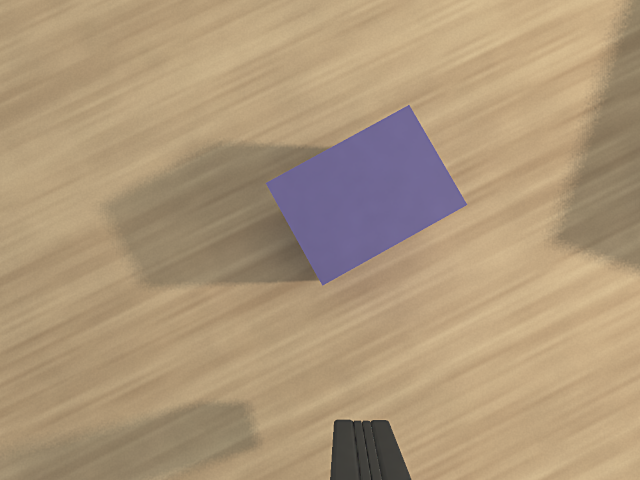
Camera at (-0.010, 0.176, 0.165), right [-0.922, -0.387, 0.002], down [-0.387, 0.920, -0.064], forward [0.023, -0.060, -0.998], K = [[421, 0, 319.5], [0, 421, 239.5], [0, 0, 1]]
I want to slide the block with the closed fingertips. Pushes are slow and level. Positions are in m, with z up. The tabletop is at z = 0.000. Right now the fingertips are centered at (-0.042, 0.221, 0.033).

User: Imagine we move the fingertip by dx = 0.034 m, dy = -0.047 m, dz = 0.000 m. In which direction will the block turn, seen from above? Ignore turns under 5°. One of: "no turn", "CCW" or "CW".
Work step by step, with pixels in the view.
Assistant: The push goes from (360, 445) to (317, 257).
In the view, it goes mostly up.
The center of mass is at (358, 205). Projected to the push's height, it's at (361, 201).
The push's line passes left of the center of mass.
Pushing up, left of the center of mass, turns it clockwise.
Answer: CW
